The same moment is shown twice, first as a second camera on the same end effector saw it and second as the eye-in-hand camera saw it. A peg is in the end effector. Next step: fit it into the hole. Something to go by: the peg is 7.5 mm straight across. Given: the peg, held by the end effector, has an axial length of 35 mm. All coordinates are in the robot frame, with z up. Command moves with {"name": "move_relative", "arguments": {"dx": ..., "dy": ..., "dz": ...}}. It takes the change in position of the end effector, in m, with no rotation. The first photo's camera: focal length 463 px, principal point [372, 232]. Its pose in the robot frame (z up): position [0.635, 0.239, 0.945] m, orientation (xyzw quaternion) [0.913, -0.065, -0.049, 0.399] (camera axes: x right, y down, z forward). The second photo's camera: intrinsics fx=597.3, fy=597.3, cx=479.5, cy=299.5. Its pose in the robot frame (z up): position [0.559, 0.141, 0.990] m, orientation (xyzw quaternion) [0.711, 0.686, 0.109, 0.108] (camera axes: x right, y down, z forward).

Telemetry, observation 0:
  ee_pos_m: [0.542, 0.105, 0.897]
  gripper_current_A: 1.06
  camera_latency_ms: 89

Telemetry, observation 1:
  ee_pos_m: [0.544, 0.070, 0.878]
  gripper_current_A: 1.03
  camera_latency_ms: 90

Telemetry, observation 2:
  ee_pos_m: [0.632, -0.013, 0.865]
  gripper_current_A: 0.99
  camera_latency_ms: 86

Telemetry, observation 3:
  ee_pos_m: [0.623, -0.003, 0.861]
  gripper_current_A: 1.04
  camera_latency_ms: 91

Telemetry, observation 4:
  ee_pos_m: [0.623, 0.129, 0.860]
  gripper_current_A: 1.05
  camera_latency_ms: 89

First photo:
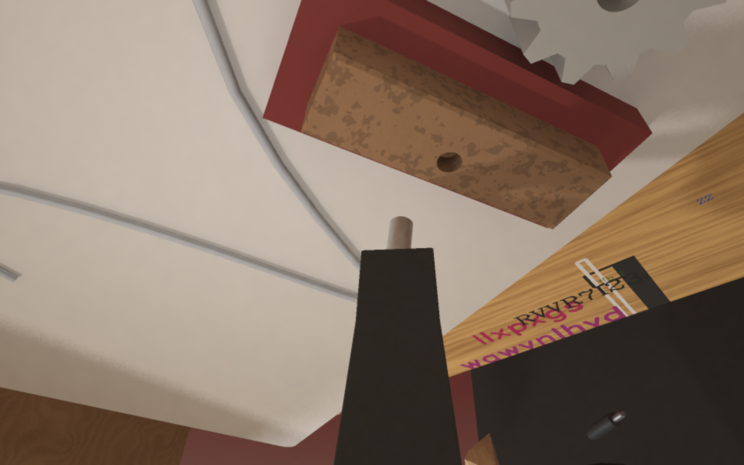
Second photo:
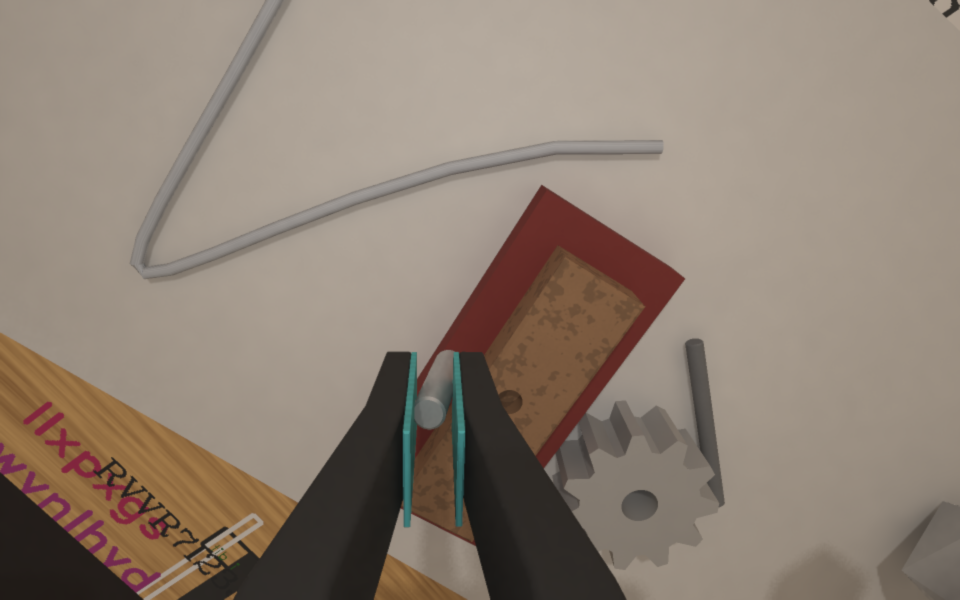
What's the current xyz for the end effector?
[0.623, 0.129, 0.860]
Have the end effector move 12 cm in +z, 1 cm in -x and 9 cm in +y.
{"name": "move_relative", "arguments": {"dx": -0.010, "dy": 0.090, "dz": 0.120}}
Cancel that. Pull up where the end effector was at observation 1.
[0.544, 0.070, 0.878]
